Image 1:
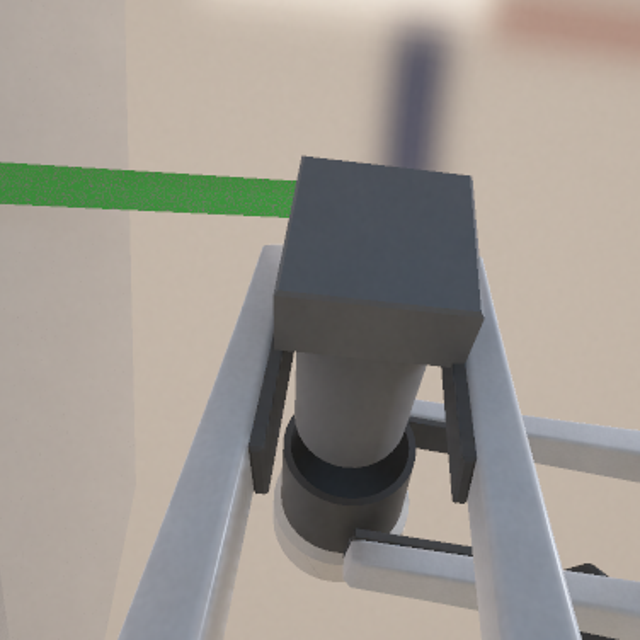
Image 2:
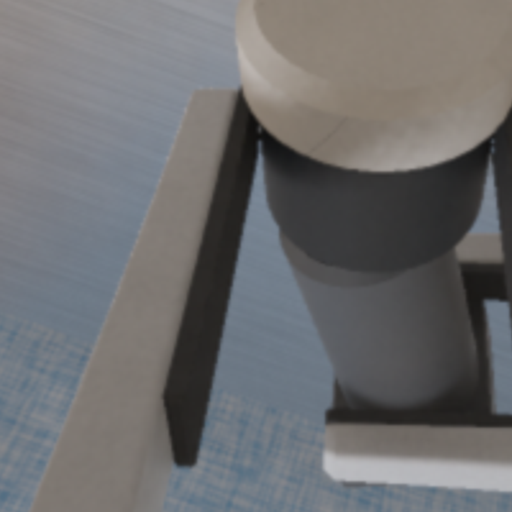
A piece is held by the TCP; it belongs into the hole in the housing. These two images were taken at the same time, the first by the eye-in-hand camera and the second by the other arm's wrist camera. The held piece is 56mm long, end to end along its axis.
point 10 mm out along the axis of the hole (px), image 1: [355, 411]
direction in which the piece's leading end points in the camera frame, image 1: [-0.11, 0.67, 0.74]
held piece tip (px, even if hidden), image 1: [350, 415]
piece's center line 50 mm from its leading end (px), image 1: [379, 255]
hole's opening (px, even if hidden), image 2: [374, 179]
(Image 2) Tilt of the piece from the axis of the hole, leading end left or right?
left
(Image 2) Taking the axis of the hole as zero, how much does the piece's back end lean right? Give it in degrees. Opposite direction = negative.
12
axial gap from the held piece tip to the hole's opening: 6.2 mm
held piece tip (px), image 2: [359, 205]
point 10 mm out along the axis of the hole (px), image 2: [372, 228]
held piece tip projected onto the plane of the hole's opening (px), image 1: [347, 434]
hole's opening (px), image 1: [350, 442]
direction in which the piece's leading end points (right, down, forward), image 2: [-0.17, -0.73, -0.66]
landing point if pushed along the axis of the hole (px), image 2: [359, 174]
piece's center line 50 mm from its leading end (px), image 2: [416, 392]
